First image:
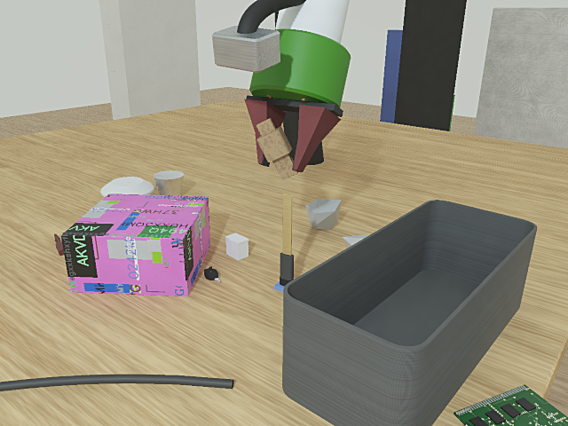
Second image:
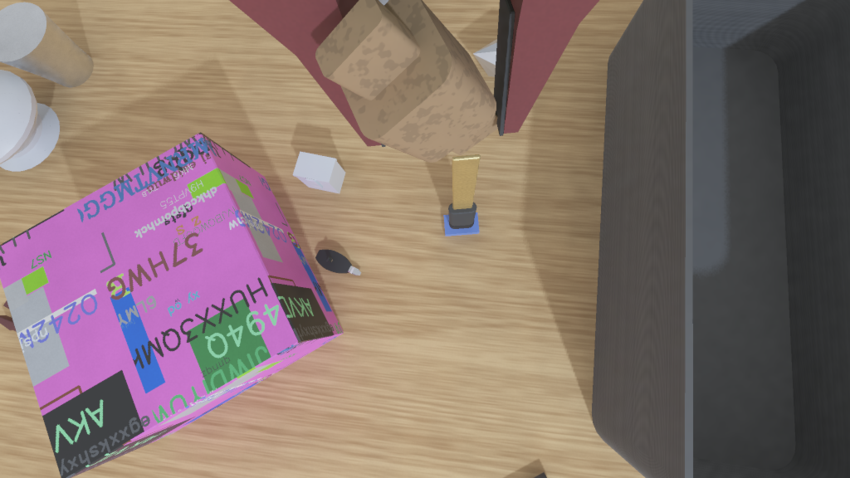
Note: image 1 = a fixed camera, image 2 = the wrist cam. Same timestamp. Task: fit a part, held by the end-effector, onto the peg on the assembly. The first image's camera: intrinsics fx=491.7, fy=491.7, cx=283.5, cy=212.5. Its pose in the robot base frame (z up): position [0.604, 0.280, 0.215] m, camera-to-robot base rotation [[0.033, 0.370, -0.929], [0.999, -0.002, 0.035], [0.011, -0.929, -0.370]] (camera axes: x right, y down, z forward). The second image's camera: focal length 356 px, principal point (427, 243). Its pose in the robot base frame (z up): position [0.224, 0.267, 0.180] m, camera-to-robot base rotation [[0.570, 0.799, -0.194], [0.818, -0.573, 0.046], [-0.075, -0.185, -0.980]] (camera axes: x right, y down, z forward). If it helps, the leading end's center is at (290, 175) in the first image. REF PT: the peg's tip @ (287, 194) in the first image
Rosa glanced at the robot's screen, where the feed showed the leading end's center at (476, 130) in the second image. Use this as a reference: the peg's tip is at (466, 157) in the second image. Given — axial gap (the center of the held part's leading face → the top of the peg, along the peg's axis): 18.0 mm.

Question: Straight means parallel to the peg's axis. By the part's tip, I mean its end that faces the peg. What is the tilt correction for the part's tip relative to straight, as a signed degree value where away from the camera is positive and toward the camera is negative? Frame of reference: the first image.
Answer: +7°
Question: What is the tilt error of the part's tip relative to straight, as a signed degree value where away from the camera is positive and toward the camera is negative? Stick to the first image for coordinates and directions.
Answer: -7°
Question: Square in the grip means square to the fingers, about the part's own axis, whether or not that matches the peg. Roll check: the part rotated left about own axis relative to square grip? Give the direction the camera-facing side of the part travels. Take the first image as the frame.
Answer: No
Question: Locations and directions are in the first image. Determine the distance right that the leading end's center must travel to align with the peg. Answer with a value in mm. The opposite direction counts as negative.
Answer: -2.1
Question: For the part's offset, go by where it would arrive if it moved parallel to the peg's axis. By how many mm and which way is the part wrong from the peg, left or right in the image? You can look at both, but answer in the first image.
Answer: 2.1 mm right
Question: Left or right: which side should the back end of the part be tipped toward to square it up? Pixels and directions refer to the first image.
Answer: Right
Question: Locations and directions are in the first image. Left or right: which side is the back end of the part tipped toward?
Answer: Left
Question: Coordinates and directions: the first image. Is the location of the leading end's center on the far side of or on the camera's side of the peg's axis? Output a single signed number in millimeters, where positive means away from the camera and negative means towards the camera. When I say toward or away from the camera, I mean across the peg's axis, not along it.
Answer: -1.2
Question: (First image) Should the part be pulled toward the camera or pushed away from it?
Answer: pushed
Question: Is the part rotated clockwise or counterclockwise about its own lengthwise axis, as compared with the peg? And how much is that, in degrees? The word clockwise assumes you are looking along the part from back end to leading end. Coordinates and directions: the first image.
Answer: Counterclockwise, 21°
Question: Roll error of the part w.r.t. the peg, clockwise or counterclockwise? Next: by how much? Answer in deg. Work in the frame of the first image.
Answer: Counterclockwise, 21°
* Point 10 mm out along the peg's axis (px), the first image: (288, 184)
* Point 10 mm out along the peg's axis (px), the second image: (467, 143)
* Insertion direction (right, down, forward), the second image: [0.07, 0.18, 0.98]
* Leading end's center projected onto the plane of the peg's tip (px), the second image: (473, 156)
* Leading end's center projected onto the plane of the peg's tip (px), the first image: (290, 195)
